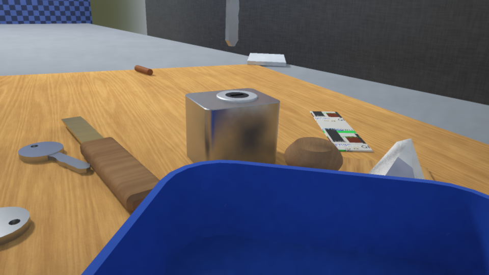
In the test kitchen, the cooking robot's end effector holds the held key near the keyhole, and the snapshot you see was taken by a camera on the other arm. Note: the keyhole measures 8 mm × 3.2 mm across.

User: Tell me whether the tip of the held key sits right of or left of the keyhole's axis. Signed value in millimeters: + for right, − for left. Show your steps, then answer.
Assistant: Bottom at (231,46), keyhole at (237,95)
Gap along the axis ≈ 27.2 mm
Pushed straight in, it lands at (230,97)
Its miss has a component of 6.5 px left
Scale that way ≈ 1.81 px/mm
Offset = 6.5 / 1.81 = 3.6 mm
=> -3.6
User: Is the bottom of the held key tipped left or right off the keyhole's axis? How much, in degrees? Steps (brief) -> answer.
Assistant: Bottom at (231,46)
20 mm back along its center line: (232,4)
If it were straight, that would be at (232,4)
The difference has a component of 0.4 px right
At about 2.02 px/mm, that's 0.4 / 2.02 = 0.2 mm
Its upper end leans asin(0.2 / 20) = 1° that way, so its bottom points left
=> left, 1 deg
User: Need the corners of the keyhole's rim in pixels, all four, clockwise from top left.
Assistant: (229,95), (242,93), (244,95), (231,96)
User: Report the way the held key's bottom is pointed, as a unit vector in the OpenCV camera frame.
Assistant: [-0.04, 0.93, 0.36]
